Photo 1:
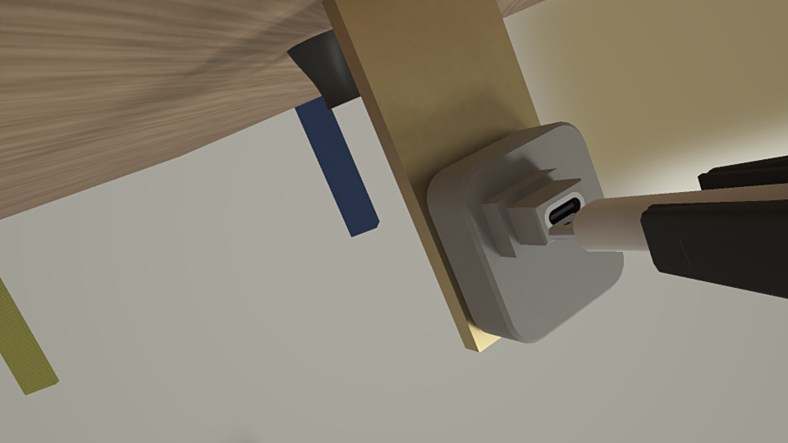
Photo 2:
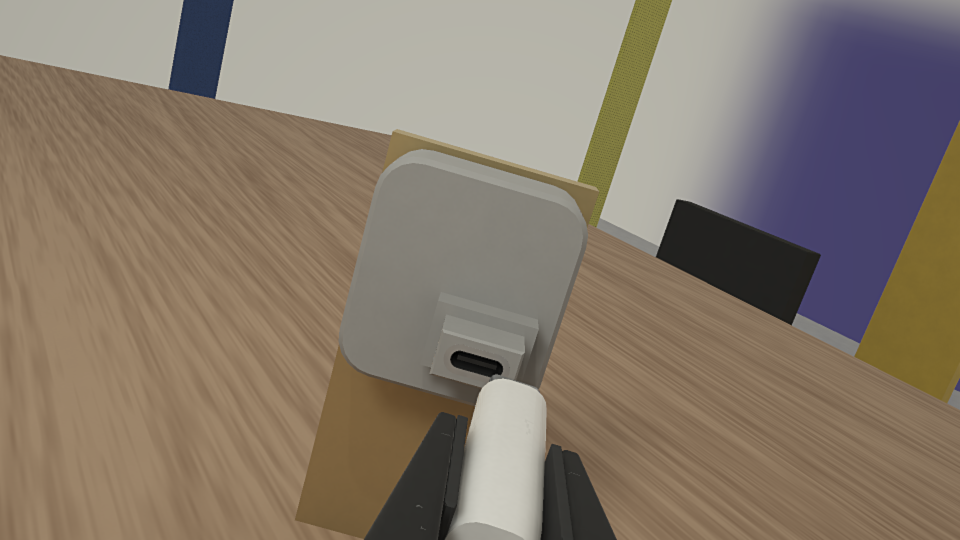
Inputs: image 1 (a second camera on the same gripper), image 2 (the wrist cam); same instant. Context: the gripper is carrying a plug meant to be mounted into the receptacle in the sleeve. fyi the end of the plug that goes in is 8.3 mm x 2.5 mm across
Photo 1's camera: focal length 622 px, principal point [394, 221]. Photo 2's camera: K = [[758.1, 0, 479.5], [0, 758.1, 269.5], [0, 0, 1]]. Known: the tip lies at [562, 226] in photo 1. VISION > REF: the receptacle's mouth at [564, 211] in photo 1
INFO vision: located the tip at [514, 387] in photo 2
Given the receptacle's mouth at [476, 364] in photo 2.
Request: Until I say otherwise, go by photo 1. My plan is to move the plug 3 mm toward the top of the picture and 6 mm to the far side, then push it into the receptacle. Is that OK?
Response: Not yet. Tilt the plug's tail end 3° to the near side, pivoting on its tip. Then make that move, and push it straight in.
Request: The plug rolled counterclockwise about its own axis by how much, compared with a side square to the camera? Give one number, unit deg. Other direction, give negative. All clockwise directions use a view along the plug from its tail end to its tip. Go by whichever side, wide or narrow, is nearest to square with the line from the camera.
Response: 23
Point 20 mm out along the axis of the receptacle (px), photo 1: [649, 209]
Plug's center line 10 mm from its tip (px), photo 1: [606, 224]
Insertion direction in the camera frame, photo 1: [-0.47, 0.00, 0.88]
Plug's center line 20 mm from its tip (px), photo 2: [505, 446]
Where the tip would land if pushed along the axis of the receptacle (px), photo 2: [514, 373]
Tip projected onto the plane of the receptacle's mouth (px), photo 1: [542, 226]
